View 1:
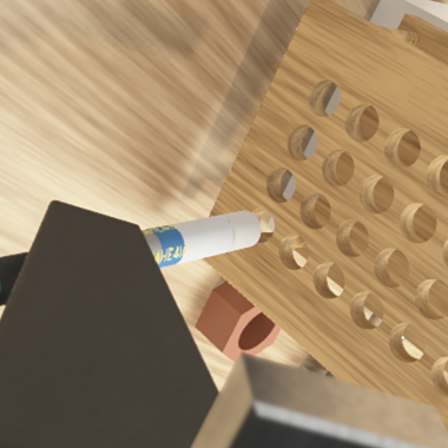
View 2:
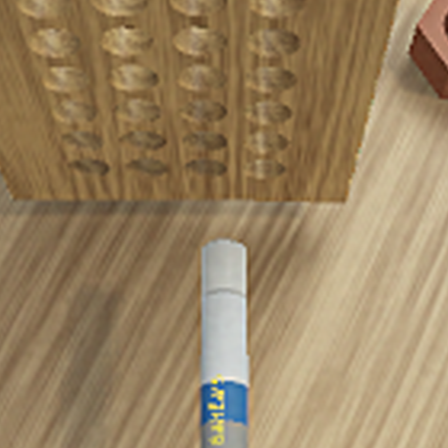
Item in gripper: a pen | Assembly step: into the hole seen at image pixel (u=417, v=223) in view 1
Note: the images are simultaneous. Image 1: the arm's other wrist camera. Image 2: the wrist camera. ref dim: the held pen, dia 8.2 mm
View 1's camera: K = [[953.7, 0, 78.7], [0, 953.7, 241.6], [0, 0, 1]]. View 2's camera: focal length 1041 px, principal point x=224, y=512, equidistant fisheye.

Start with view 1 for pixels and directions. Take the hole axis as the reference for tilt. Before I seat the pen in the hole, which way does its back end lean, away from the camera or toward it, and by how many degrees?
Toward the camera, by 5 degrees.
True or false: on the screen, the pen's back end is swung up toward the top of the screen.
False
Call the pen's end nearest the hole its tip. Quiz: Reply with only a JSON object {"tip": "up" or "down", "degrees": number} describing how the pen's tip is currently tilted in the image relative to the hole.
{"tip": "up", "degrees": 5}
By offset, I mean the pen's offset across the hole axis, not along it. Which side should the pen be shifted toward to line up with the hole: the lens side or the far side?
the lens side
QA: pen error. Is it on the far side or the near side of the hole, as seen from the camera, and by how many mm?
Far side, 29 mm
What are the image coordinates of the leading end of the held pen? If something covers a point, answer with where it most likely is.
x=247, y=228
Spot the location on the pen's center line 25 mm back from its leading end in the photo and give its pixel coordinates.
x=179, y=242
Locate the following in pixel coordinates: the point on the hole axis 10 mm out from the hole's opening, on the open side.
x=392, y=224
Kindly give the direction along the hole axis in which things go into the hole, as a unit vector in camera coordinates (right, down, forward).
[0.75, -0.05, 0.65]
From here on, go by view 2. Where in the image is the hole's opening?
x=132, y=78
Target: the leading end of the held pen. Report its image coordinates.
x=223, y=246
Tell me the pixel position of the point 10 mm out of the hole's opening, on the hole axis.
x=129, y=128
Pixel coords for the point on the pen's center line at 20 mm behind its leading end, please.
x=223, y=344
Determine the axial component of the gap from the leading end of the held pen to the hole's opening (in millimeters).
22
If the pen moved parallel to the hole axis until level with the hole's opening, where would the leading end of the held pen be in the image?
x=226, y=142
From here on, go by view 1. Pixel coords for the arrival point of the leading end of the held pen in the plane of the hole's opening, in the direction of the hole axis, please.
x=306, y=224
